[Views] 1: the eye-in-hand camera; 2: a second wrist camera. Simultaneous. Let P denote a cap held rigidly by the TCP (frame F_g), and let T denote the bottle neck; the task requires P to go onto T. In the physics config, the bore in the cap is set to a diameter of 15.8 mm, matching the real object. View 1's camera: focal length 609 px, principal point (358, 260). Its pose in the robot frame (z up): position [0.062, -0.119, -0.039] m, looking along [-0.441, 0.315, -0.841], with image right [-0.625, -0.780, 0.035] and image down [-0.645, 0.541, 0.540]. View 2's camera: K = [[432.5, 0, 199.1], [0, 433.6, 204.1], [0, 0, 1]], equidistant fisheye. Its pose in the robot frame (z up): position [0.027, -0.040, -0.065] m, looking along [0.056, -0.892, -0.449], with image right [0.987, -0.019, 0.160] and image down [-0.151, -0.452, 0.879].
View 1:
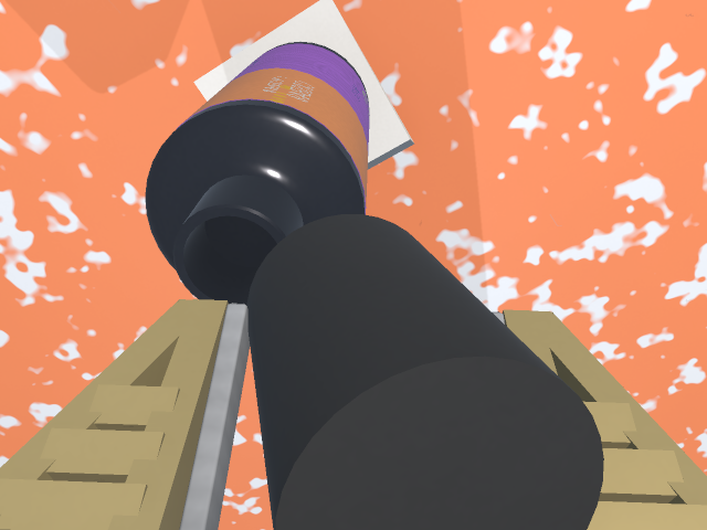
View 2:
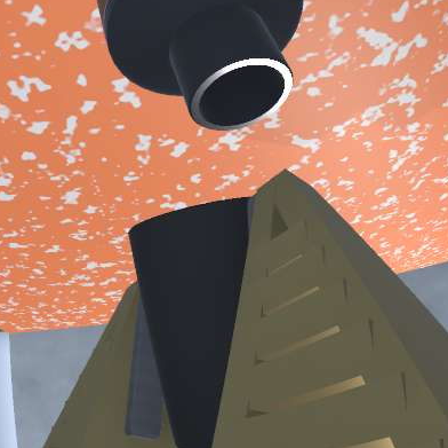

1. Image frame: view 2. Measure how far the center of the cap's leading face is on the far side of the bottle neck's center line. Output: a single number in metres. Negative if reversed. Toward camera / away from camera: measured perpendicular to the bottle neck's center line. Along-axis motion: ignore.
+0.0089
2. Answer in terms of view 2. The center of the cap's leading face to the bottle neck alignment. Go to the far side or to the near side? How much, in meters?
near side, 0.0089 m
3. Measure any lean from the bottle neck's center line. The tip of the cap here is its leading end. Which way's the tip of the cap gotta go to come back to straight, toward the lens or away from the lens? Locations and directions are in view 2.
Away
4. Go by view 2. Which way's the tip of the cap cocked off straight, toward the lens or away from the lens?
Toward
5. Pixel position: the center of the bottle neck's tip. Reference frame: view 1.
(233, 262)
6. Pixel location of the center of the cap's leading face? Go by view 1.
(345, 307)
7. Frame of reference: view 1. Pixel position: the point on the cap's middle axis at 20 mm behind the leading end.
(399, 413)
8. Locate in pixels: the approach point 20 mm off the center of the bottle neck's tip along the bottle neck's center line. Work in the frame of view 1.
(187, 359)
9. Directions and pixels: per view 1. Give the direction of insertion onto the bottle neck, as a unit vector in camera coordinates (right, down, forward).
[0.03, -0.45, 0.89]
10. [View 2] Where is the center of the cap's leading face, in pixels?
(200, 216)
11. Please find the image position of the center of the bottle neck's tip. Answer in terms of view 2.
(242, 97)
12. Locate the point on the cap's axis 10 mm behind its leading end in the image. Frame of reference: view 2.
(216, 287)
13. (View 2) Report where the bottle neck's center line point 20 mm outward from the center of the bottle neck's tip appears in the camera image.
(300, 231)
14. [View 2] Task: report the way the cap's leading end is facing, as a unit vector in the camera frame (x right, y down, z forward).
[-0.21, -0.96, 0.17]
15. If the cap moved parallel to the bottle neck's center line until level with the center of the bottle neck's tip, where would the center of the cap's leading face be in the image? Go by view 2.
(181, 157)
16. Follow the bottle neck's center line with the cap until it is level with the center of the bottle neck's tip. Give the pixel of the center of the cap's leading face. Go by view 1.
(349, 264)
